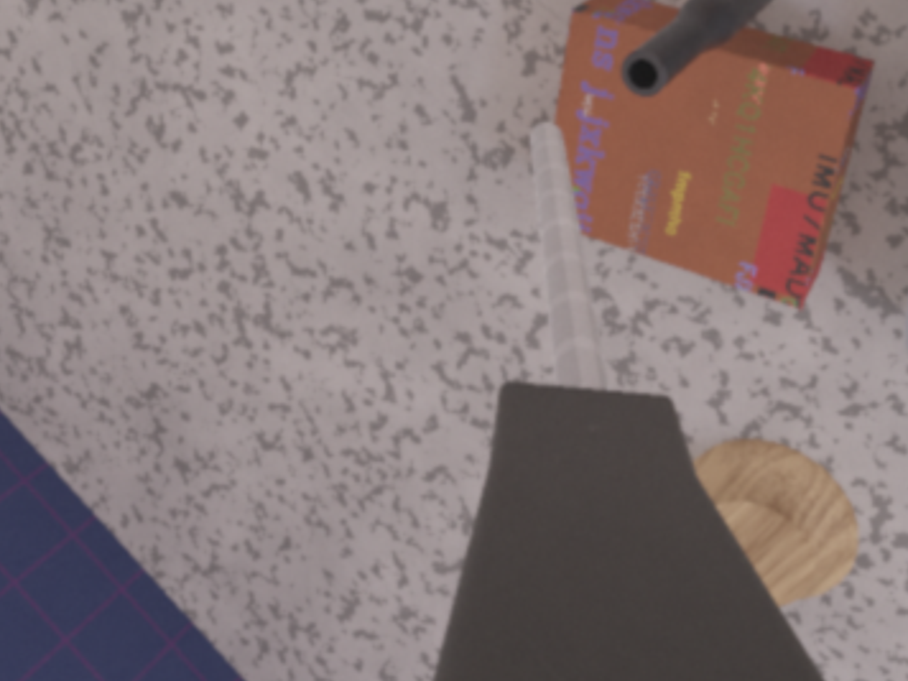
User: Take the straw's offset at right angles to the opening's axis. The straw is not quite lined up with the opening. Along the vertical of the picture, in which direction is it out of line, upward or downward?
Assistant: Upward
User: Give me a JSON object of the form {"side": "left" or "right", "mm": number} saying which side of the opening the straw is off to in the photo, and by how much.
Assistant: {"side": "left", "mm": 2.4}
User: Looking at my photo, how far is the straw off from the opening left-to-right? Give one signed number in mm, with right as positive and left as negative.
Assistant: -2.4 mm
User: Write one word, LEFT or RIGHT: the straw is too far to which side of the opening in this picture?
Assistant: LEFT
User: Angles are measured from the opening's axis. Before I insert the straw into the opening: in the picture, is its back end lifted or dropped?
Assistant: Lifted
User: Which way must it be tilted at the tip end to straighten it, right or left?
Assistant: right
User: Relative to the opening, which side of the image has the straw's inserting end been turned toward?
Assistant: Left
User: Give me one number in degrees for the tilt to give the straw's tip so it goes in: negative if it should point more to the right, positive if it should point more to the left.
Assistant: -26°
